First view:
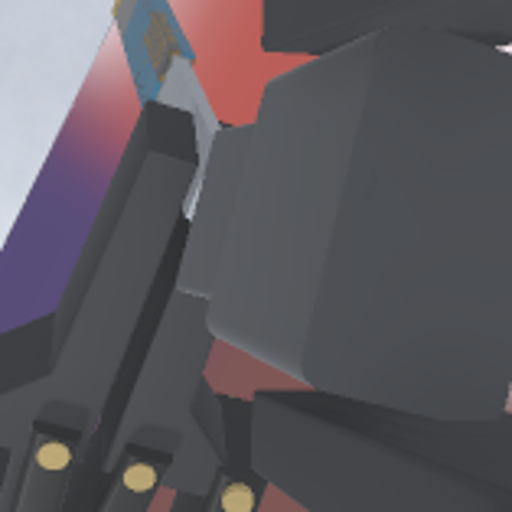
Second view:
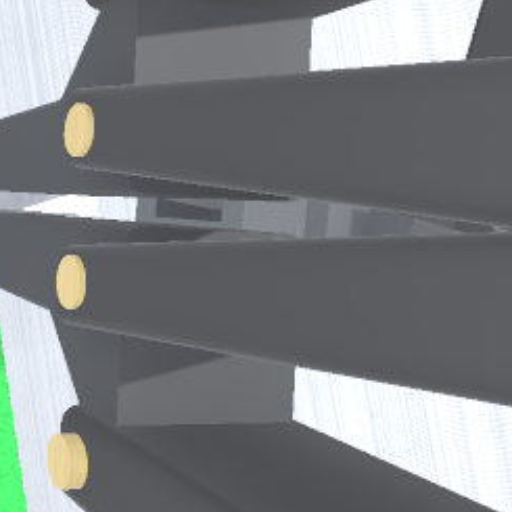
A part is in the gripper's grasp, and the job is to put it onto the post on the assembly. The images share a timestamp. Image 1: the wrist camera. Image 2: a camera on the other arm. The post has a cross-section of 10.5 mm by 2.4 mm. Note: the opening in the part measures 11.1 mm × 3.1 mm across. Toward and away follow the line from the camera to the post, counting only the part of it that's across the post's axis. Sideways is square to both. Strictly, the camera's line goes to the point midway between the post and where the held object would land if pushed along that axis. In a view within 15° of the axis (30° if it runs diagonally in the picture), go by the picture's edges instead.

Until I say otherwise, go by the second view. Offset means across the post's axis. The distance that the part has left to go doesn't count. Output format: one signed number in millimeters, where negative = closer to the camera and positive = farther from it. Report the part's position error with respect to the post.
3.4
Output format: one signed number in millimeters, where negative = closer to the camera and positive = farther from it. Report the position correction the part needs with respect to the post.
-3.4
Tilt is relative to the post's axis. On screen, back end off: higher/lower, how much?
Lower, 3°
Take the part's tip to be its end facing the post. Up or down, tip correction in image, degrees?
Down 3°
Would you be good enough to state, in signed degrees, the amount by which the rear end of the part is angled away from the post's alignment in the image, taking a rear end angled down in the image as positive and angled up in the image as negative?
+3°
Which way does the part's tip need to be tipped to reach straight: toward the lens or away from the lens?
Away from the lens, by 20°.
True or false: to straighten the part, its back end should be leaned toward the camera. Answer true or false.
true
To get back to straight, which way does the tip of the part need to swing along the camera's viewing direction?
Away from the camera
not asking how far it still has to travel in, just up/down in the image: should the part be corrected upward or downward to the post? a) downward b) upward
a
